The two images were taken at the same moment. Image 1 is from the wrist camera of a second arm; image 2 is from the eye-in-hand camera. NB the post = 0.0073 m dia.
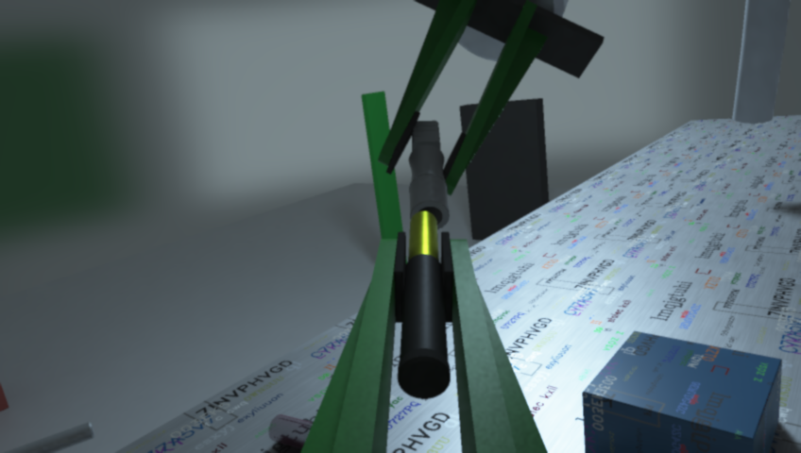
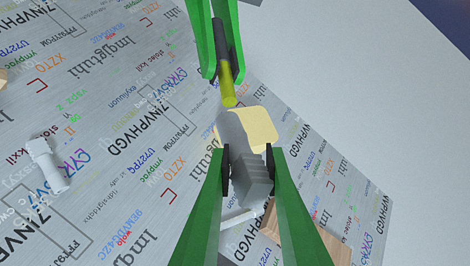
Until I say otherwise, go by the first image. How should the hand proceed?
Tilt the grasped part's tail end 14.7° further from the camera, pivoting on its leading end. Move the grasped part 1.8 mm to the left and 2.3 mm nearer to the camera. Then slide it straight on.
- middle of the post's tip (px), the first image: [423, 223]
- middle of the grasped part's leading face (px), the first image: [429, 216]
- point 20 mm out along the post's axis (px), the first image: [423, 197]
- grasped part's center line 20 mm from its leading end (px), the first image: [427, 178]
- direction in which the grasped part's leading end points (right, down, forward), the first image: [-0.01, 0.62, -0.78]
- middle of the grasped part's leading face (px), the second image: [226, 120]
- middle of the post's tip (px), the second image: [229, 102]
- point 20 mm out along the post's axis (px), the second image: [235, 135]
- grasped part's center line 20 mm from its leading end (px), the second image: [238, 149]
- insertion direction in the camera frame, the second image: [-0.14, -0.79, 0.60]
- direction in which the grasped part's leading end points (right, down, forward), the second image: [-0.25, -0.61, 0.75]
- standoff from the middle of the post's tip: 10.2 mm
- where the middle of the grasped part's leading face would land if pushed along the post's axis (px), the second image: [224, 104]
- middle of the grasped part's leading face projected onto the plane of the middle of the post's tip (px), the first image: [430, 231]
